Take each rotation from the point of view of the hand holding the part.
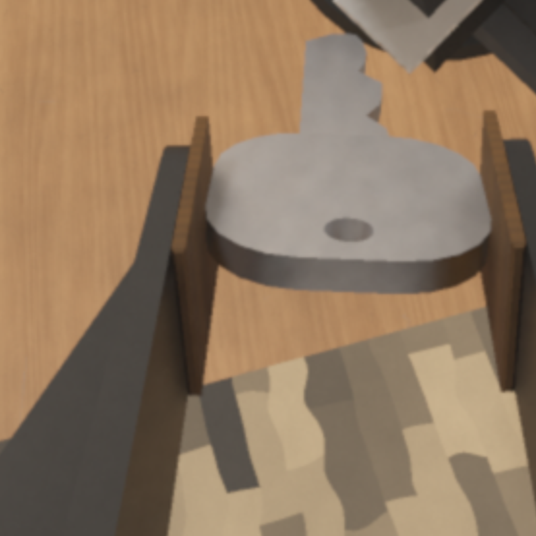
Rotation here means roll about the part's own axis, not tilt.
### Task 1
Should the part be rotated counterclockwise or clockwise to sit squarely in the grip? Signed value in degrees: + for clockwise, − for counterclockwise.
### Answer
-4
